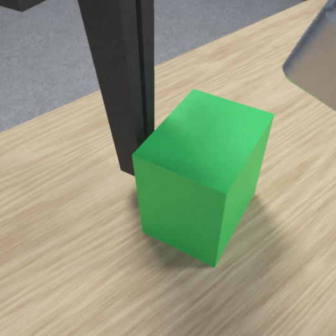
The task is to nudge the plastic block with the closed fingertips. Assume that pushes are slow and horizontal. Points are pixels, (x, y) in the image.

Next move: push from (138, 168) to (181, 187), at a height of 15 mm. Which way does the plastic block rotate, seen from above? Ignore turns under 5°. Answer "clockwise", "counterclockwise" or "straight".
straight
